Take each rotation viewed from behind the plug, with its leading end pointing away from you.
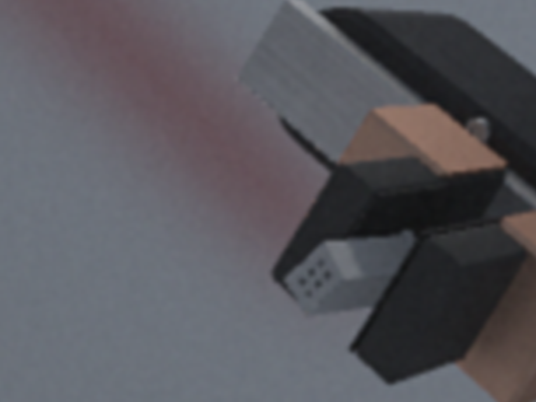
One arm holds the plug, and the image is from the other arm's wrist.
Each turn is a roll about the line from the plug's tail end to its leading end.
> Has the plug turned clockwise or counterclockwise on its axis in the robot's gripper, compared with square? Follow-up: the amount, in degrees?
16° counterclockwise
